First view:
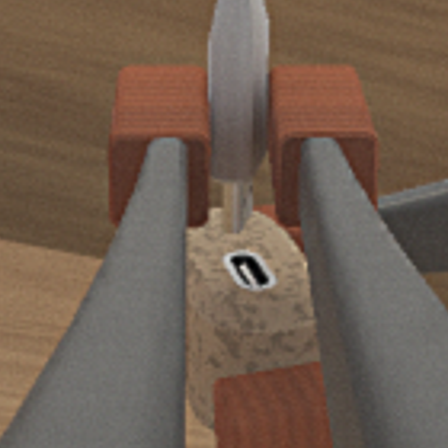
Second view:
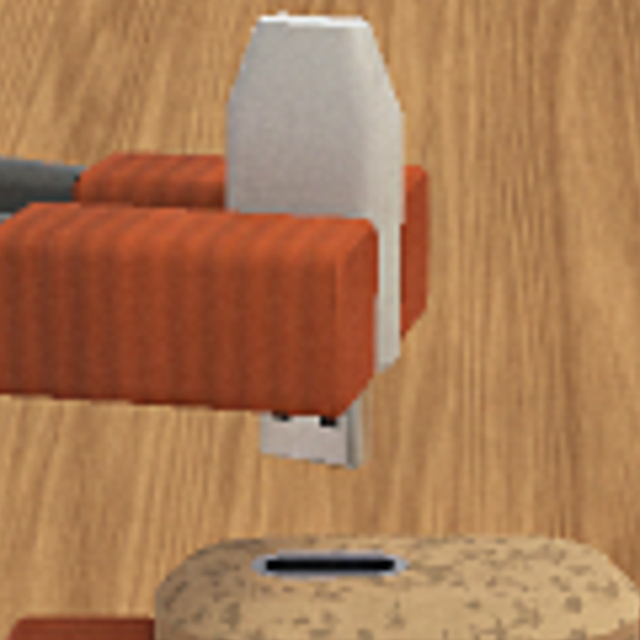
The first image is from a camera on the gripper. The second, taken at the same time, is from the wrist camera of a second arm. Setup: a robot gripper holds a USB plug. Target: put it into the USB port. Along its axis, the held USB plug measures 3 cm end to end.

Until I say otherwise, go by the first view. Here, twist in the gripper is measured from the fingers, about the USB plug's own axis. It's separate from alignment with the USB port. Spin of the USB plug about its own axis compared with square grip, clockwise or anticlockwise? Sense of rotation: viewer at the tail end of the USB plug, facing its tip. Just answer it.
Clockwise
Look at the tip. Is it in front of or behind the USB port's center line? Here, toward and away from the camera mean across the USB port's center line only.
In front
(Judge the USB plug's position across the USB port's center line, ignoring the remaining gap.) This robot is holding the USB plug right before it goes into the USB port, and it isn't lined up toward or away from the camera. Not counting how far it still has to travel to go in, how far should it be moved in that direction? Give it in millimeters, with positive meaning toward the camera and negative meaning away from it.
-1.6 mm
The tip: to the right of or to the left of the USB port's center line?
Left
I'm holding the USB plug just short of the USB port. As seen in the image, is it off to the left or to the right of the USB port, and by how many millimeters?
To the left, 1.4 mm
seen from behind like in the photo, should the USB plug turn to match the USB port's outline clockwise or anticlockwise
anticlockwise
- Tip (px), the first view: [238, 221]
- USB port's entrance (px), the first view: [249, 270]
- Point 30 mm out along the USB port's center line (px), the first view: [251, 35]
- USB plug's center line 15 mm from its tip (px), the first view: [238, 102]
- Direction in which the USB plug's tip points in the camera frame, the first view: [0.00, 0.97, 0.26]
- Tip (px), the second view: [313, 457]
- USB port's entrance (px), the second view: [330, 565]
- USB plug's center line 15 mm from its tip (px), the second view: [313, 243]
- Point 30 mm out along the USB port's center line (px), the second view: [330, 132]
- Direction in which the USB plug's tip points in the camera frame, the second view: [0.00, 0.96, 0.29]
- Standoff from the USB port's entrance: 0.72 cm
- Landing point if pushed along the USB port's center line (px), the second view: [313, 556]
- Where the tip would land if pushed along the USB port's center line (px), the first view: [237, 275]
